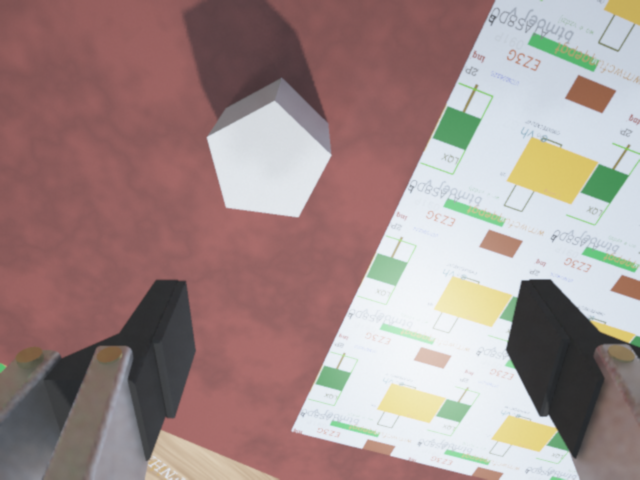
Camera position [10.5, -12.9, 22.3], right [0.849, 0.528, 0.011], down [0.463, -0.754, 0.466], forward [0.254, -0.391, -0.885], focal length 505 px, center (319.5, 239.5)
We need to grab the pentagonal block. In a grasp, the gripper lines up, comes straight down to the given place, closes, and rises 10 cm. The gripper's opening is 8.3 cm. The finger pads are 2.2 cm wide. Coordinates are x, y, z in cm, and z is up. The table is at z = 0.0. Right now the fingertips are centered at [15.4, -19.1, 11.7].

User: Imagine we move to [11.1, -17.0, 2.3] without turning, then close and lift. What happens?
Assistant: A finger catches its edge, and pushes it aside.
